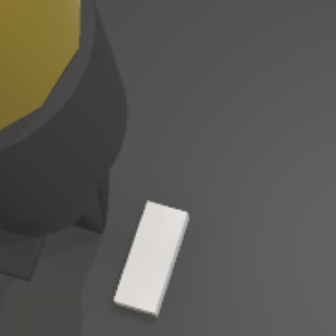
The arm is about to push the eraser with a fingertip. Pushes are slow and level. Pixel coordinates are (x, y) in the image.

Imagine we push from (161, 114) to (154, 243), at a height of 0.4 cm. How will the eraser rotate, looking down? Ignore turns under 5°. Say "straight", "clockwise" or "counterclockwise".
straight
